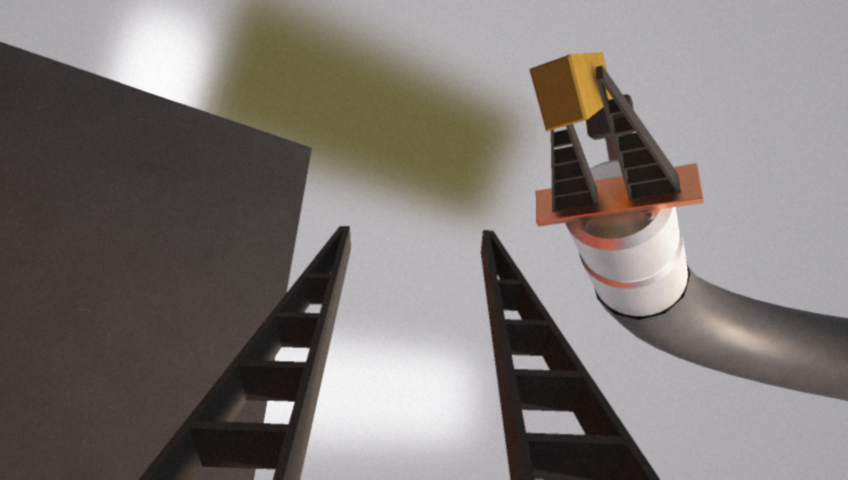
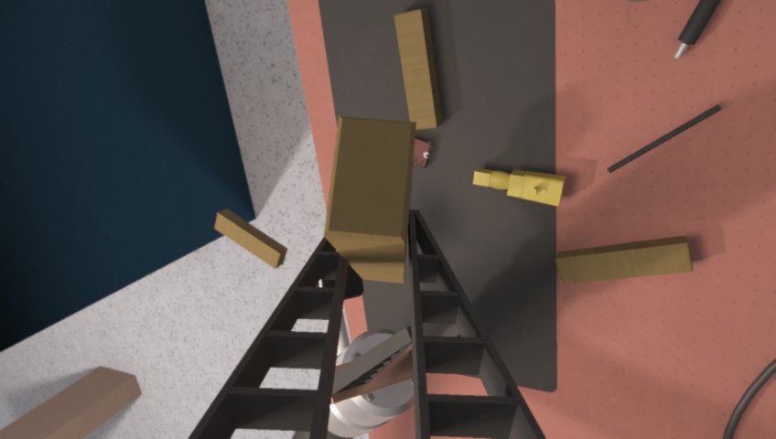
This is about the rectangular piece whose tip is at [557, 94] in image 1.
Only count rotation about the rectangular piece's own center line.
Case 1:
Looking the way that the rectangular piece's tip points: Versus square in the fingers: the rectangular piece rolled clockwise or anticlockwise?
Clockwise
